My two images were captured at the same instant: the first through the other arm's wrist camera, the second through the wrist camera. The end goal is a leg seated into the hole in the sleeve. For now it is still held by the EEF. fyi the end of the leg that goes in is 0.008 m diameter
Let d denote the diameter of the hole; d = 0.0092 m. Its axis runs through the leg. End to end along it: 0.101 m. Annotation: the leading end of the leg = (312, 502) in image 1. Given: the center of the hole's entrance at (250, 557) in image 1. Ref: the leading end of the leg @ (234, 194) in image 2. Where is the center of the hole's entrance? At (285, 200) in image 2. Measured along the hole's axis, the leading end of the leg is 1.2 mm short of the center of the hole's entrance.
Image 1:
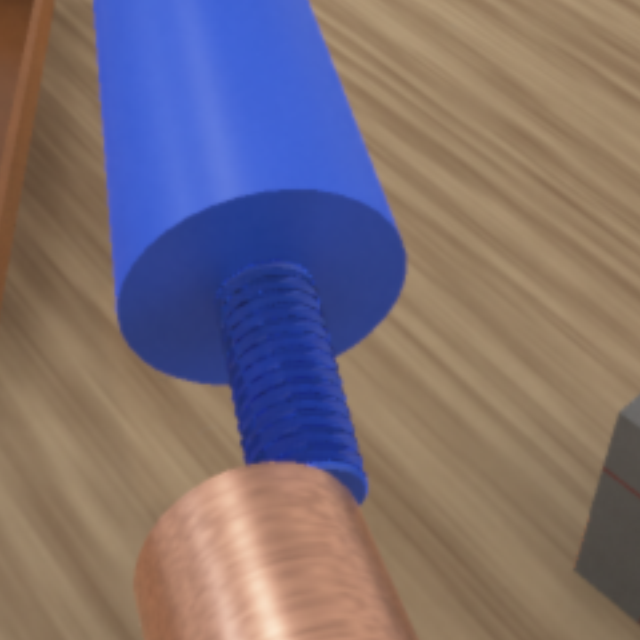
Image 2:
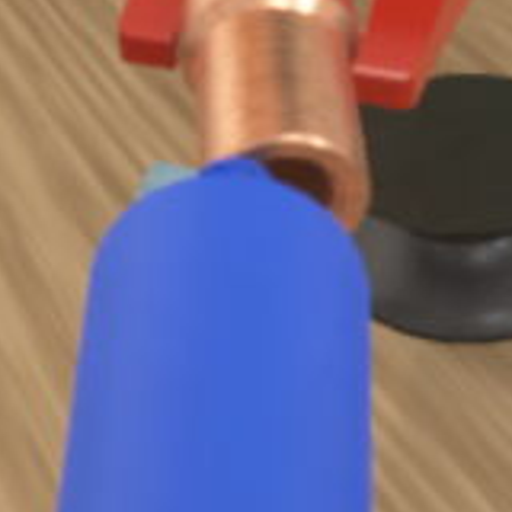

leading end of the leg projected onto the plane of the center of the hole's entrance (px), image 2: (233, 185)
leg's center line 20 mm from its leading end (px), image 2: (226, 317)
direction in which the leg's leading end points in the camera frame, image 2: [0.09, -0.34, 0.93]
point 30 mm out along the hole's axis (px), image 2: (313, 483)
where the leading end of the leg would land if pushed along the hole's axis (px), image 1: (317, 514)
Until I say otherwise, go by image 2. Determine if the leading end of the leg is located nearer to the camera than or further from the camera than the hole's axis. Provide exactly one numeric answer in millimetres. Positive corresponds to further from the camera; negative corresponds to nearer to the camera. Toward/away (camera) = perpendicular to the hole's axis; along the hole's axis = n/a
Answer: -2.4
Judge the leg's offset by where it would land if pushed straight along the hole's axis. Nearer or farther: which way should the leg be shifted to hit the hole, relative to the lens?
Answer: Farther
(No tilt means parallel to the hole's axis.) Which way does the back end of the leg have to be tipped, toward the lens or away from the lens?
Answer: Away from the lens
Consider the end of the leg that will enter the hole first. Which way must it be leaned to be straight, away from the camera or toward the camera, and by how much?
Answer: Toward the camera, 17°
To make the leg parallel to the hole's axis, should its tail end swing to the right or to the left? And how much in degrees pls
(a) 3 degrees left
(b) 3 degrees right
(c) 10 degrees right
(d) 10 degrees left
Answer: b
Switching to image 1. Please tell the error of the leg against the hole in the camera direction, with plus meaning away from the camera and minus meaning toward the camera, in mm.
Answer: -0.9 mm
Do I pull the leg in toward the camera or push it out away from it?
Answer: Push it out away from the camera, 0.9 mm.
